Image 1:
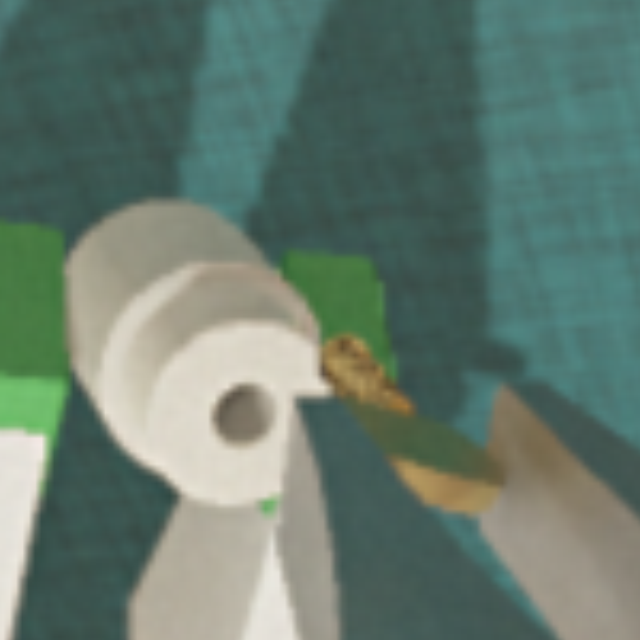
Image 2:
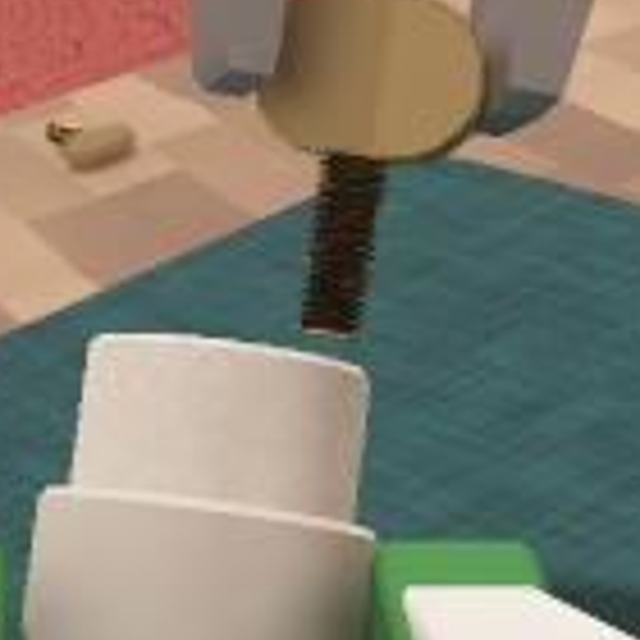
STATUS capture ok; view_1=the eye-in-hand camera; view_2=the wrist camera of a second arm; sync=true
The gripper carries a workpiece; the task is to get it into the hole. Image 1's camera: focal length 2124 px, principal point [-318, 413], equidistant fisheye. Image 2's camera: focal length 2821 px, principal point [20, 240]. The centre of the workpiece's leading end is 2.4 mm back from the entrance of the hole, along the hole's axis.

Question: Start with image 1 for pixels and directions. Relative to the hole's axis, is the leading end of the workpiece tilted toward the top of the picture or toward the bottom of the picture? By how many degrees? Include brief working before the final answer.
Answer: Leading end at [339, 359]
10 mm back along its center line: [390, 424]
If it were straight, that would be at [390, 414]
The difference has a component of 10.8 px toward the bottom of the picture
At about 13.76 px/mm, that's 10.8 / 13.76 = 0.8 mm
Its back end leans asin(0.8 / 10) = 5° that way, so its leading end points toward the top of the picture
=> 5 deg up

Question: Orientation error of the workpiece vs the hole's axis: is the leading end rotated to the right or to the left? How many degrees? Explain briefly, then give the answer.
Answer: Leading end at [339, 359]
10 mm back along its center line: [390, 424]
If it were straight, that would be at [390, 414]
The difference has a component of 2.0 px to the right
At about 13.46 px/mm, that's 2.0 / 13.46 = 0.1 mm
Its back end leans asin(0.1 / 10) = 1° that way, so its leading end points to the left
=> 1 deg left

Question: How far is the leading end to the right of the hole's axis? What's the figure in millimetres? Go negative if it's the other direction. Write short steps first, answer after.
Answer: Leading end at [339, 359], hole at [246, 415]
Gap along the axis ≈ 2.4 mm
Pushed straight in, it lands at [328, 346]
Its miss has a component of 74.8 px to the right
Scale that way ≈ 12.8 px/mm
Offset = 74.8 / 12.8 = 5.8 mm
=> +5.8

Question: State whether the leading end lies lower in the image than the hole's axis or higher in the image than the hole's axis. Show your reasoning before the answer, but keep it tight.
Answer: Leading end at [339, 359], hole at [246, 415]
Gap along the axis ≈ 2.4 mm
Pushed straight in, it lands at [328, 346]
Its miss has a component of 67.1 px toward the top of the picture
Scale that way ≈ 12.84 px/mm
Offset = 67.1 / 12.84 = 5.2 mm
=> higher

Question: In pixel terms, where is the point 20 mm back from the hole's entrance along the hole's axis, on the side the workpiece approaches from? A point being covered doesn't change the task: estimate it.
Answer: [338, 538]

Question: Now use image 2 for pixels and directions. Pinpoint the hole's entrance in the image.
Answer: [229, 356]

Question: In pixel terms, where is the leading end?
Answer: [328, 337]

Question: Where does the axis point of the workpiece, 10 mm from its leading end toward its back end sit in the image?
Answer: [356, 155]

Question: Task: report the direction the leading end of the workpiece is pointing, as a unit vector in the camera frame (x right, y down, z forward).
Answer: [-0.16, 0.99, -0.06]

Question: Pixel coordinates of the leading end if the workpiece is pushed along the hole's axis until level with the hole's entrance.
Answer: [323, 380]
